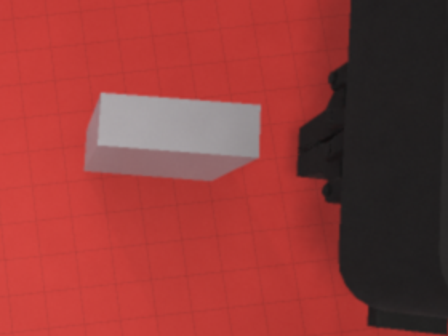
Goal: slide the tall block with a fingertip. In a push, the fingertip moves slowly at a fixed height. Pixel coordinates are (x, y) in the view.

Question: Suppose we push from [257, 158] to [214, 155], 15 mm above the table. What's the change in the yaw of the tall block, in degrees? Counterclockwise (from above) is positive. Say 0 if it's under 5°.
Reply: 0
